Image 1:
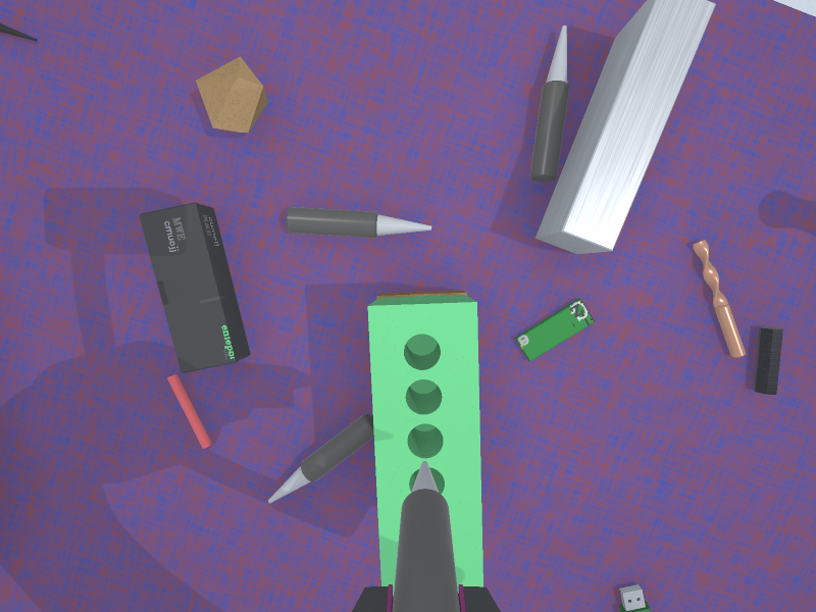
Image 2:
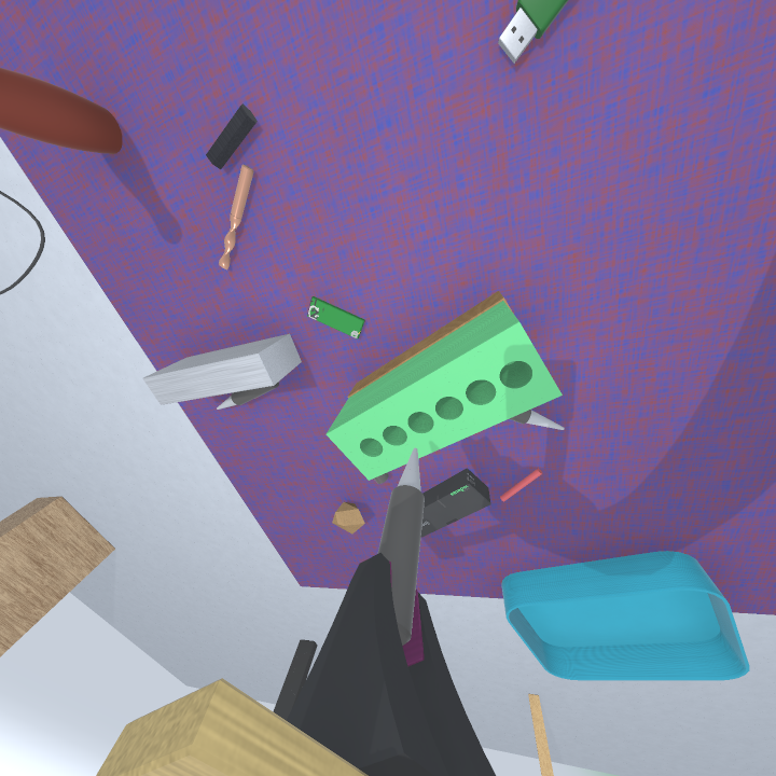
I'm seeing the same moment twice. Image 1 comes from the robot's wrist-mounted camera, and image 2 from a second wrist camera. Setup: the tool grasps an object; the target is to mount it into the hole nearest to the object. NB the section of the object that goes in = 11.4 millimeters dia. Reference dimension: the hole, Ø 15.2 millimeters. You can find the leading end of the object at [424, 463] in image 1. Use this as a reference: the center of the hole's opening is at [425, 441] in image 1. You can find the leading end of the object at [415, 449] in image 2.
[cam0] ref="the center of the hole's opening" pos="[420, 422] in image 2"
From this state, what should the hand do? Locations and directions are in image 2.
It's lined up and straight, so push it straight in.
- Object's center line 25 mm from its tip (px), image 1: [425, 501]
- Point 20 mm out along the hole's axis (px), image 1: [426, 462]
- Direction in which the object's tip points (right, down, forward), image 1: [0.01, -0.11, 0.99]
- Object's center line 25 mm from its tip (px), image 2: [409, 487]
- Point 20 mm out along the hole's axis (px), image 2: [416, 444]
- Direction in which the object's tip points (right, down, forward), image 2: [0.19, -0.47, 0.86]
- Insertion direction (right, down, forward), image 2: [0.19, -0.47, 0.86]
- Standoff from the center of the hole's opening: 22.8 mm
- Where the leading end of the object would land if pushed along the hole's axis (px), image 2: [419, 424]
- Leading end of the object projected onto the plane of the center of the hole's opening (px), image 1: [424, 439]
